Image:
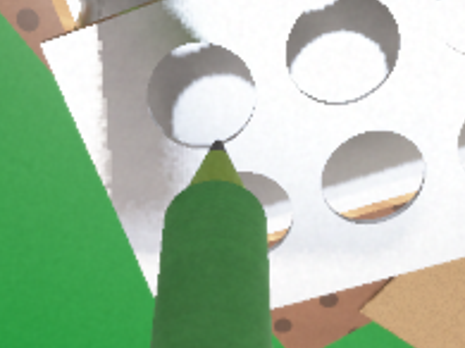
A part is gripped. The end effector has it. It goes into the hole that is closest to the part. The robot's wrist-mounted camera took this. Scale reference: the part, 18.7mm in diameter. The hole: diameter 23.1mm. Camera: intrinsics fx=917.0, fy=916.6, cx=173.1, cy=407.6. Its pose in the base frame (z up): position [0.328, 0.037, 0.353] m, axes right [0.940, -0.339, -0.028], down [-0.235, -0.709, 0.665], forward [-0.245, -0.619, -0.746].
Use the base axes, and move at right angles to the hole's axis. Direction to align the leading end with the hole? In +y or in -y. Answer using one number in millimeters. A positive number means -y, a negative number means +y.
-5.9

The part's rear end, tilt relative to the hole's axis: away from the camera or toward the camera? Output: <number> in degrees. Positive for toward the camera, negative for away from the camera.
-2

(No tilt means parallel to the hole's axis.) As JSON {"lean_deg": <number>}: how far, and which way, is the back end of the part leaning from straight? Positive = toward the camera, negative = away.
{"lean_deg": -2}
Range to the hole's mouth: 20.3 cm

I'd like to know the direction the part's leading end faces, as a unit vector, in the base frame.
[0.03, 0.03, -1.00]
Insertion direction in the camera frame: [0.03, -0.67, 0.75]
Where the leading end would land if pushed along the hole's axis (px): (217, 120)

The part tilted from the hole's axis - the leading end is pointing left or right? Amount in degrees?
Right, 1°

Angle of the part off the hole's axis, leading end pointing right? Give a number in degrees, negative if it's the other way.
1

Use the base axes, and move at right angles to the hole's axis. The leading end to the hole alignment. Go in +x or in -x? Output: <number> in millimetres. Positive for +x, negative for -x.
-1.6
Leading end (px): (217, 143)
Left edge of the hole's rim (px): (146, 98)
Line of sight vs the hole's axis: 23°

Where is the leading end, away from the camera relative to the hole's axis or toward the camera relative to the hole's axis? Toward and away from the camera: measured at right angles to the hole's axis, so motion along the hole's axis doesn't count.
Away

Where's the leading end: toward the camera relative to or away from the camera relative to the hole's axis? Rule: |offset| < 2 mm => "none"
Away
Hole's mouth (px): (201, 97)
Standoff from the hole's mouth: 10.9 mm
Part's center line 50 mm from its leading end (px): (213, 291)
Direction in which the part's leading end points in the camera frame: [0.05, -0.69, 0.72]
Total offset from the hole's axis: 6.1 mm
